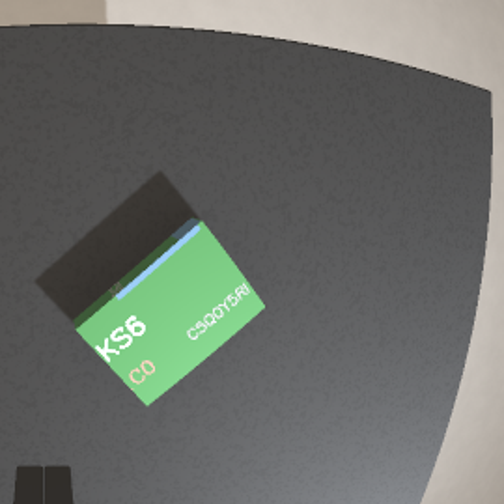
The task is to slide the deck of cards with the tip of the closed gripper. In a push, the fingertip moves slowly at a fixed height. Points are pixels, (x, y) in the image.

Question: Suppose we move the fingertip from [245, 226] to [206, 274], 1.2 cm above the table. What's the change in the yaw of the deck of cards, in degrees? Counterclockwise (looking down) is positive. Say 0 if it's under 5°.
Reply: 0
